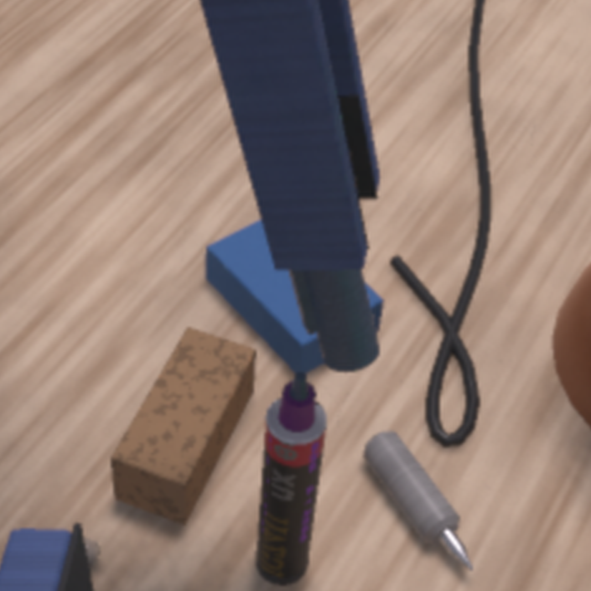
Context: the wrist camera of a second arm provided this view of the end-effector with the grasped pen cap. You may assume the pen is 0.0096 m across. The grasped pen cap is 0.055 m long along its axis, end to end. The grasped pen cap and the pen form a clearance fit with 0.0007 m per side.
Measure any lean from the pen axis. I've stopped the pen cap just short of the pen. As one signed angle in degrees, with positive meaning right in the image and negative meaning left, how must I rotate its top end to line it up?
17°

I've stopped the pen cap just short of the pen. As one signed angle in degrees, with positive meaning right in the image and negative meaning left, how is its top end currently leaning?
-17°

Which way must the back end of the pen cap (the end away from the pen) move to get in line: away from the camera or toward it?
Toward it

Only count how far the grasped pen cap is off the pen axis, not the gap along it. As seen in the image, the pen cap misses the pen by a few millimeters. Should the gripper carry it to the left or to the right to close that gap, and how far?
To the left, 11.6 mm

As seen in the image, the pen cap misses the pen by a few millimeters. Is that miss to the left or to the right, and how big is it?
To the right, 11.6 mm

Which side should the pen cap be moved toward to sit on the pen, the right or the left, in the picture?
left

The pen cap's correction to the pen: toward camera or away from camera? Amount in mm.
Away from camera, 1.2 mm.
